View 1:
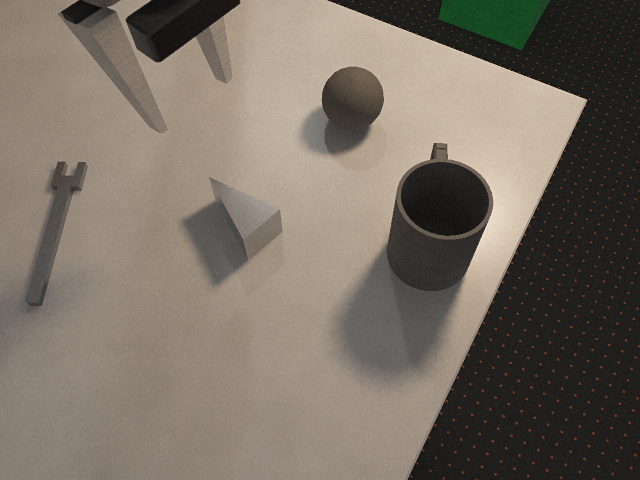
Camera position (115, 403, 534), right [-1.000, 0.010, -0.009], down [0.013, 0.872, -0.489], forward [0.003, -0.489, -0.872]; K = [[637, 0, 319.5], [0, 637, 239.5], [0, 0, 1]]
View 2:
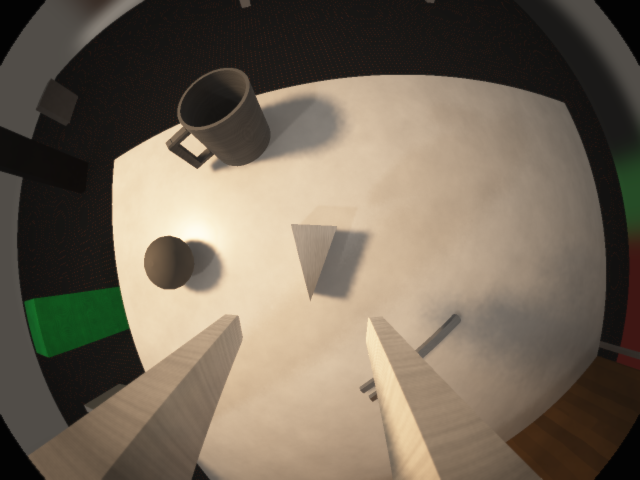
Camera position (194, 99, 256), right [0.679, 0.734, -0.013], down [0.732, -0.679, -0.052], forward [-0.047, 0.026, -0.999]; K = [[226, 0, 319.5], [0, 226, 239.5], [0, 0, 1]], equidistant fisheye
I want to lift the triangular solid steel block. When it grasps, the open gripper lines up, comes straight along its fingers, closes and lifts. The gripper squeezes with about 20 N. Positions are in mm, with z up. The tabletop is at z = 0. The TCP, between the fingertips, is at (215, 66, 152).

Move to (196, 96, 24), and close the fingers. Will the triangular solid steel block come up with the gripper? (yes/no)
yes
